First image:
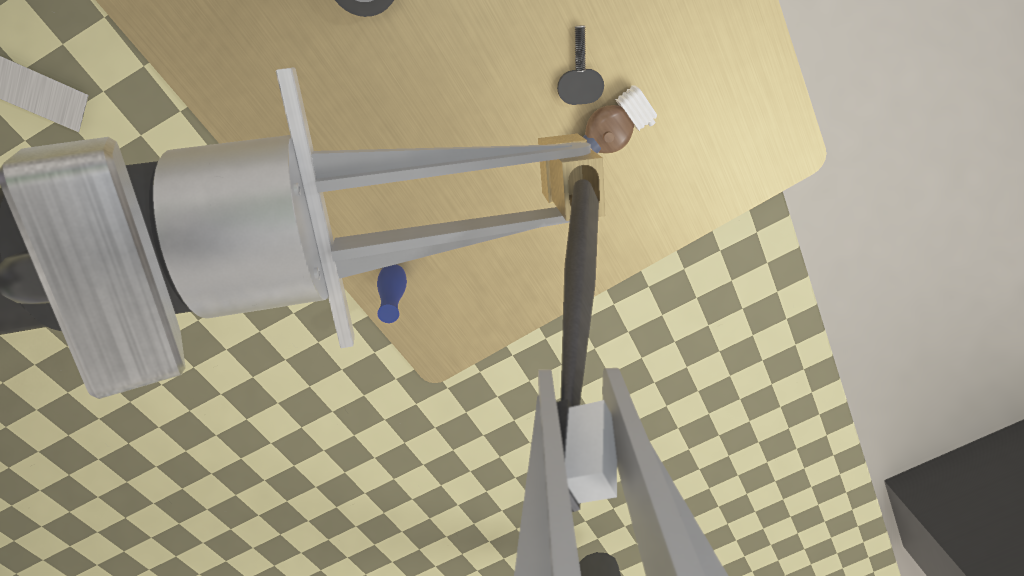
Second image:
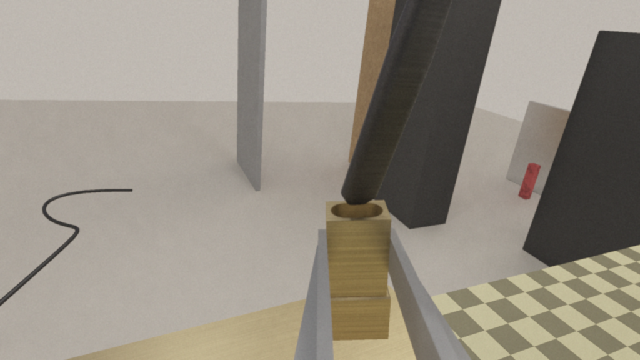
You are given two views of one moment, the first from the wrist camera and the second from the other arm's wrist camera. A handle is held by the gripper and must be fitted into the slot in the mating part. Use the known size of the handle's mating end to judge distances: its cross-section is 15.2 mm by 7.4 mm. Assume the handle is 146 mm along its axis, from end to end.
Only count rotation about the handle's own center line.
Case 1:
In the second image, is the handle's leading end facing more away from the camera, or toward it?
away
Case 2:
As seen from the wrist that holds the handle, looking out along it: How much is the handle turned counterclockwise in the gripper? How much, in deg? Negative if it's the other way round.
24.0
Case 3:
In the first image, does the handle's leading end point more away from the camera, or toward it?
away
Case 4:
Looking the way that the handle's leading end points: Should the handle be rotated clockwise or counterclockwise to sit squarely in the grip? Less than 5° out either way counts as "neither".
clockwise
